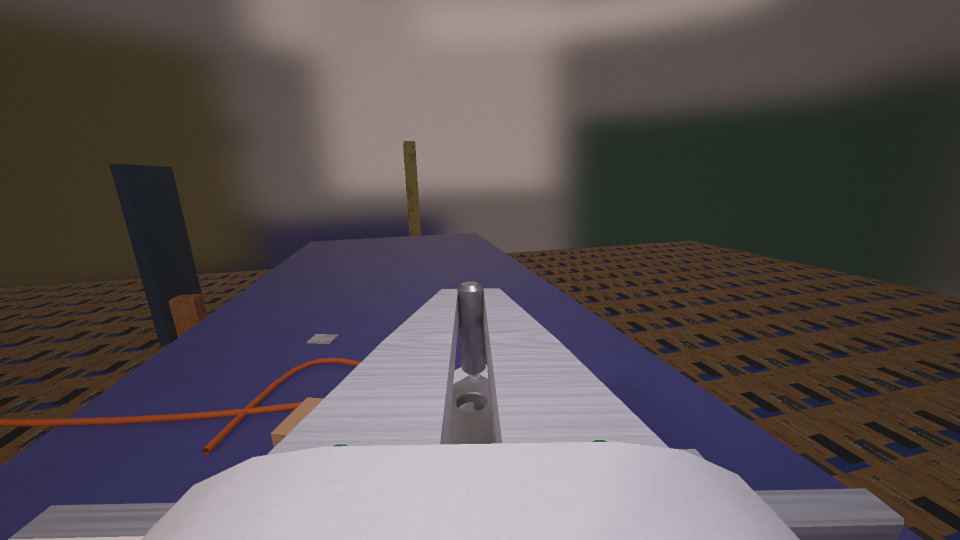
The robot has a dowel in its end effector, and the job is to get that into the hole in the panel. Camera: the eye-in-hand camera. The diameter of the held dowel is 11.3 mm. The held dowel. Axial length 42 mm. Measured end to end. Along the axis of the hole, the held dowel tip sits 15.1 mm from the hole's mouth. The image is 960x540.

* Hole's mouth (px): (471, 401)
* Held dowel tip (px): (473, 371)
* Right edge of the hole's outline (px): (486, 400)
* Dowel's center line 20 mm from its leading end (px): (471, 331)
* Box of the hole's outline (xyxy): [456, 392, 486, 411]
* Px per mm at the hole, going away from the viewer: 1.3
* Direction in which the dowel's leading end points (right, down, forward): [0.04, 0.97, 0.23]
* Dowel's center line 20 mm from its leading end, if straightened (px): (472, 331)
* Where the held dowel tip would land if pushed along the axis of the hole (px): (474, 399)
